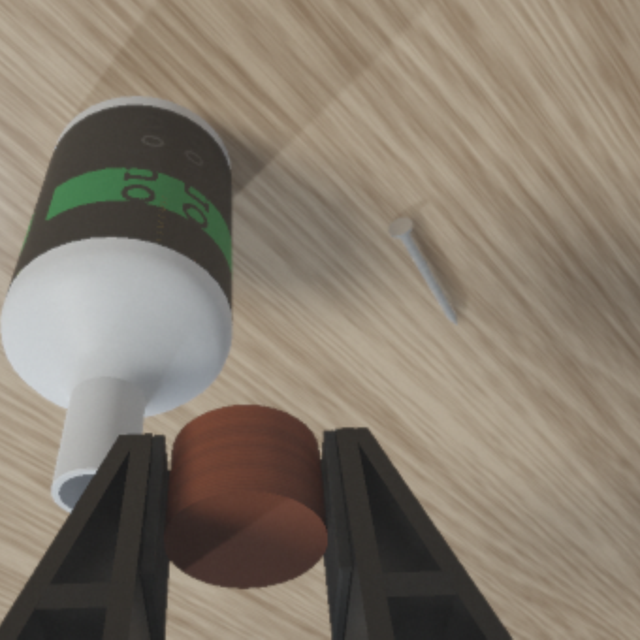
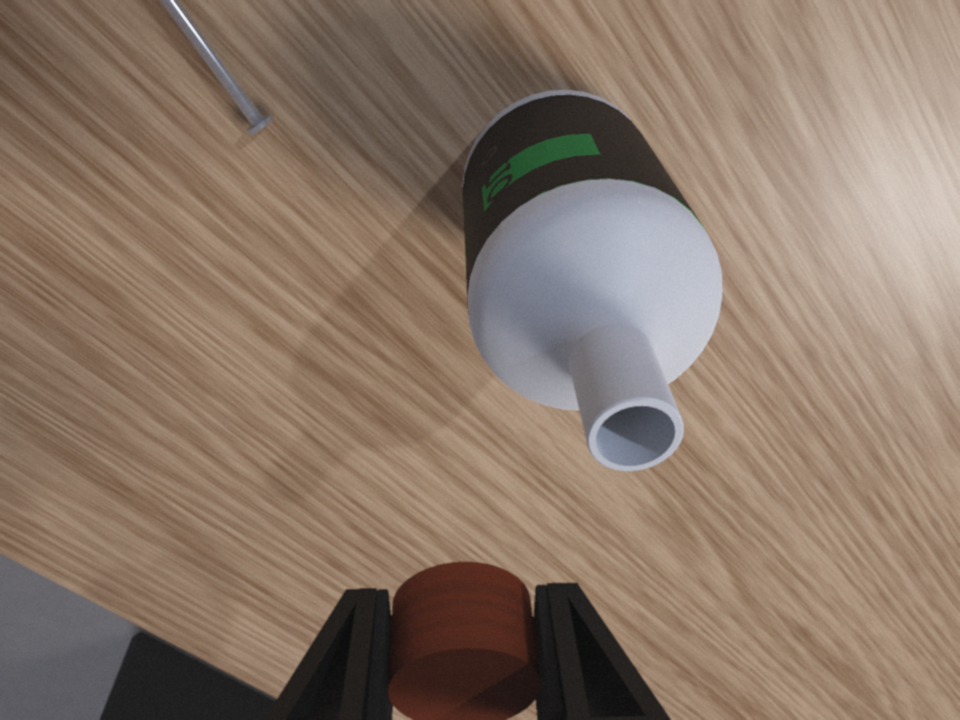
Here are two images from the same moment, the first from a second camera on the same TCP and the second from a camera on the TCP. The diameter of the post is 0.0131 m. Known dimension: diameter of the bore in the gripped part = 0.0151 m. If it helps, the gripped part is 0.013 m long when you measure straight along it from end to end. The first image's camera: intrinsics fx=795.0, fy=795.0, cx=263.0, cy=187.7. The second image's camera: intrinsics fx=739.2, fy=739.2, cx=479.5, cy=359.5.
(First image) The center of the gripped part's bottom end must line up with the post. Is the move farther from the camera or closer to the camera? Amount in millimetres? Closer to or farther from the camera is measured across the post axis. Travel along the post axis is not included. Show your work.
The first image: leading end at (245, 453), post at (93, 494)
The second image: leading end at (461, 603), post at (635, 436)
Let g be the gap along the axis, d the offset away from the first image's camera, and s the offset to the right in the first image
s ≈ 21.1 mm
In the first image it looks -6.7 mm out along the axis: 0.84 g + 0.54 d - 0.05 s = -6.7
In the second image it looks 15.6 mm out along the axis: 0.68 g - 0.65 d - 0.33 s = 15.6
Solving: g = 9.3 mm, d = -25.0 mm
Answer: Farther, 25.0 mm
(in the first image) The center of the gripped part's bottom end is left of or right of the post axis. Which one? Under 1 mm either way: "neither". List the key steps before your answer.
Leading end at (245, 453), post at (93, 494)
Gap along the axis ≈ 9.3 mm
Pushed straight on, it lands at (244, 397)
Its miss has a component of 142.7 px right
Scale that way ≈ 6.76 px/mm
Offset = 142.7 / 6.76 = 21.1 mm
Answer: Right
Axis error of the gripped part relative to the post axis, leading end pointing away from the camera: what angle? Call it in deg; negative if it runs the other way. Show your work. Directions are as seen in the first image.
Leading end at (245, 453)
10 mm back along its center line: (245, 521)
If it were straight, that would be at (247, 523)
The difference has a component of 2.0 px closer to the camera
At about 4.75 px/mm, that's 2.0 / 4.75 = 0.4 mm
Its back end leans asin(0.4 / 10) = 2° that way, so its leading end points farther from the camera
Answer: 2
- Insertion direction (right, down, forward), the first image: [-0.04, -0.58, 0.81]
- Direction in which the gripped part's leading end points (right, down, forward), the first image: [-0.02, -0.55, 0.84]
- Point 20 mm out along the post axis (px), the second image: (672, 553)
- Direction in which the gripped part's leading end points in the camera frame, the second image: [-0.05, -0.61, 0.79]
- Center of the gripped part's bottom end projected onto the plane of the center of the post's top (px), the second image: (460, 551)
